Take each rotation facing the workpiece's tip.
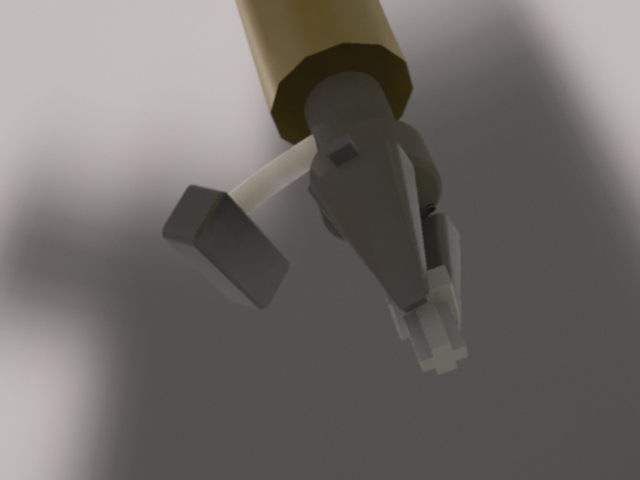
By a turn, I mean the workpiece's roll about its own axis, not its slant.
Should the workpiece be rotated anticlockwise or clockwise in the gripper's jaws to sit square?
Anticlockwise
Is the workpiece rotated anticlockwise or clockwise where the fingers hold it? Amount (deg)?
Clockwise, 14°
